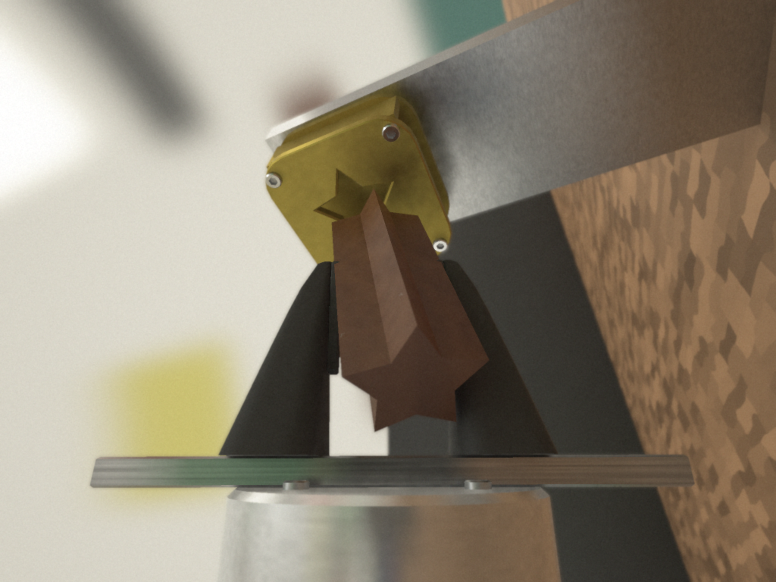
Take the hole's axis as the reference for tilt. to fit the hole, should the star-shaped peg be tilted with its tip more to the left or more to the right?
right
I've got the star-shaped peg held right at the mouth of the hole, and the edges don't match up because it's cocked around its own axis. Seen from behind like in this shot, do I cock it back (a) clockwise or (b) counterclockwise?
b
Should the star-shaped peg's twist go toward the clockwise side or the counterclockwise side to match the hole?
counterclockwise
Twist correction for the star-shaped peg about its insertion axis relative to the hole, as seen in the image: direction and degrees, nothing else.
counterclockwise 23°
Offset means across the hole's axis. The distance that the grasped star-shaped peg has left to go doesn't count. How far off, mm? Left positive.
-6.8 mm
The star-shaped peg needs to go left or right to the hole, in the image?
Left
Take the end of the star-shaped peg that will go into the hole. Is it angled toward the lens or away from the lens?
Away from the lens
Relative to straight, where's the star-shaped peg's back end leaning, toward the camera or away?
It's leaning toward the camera.
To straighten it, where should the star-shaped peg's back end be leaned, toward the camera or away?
It should be leaned away from the camera.
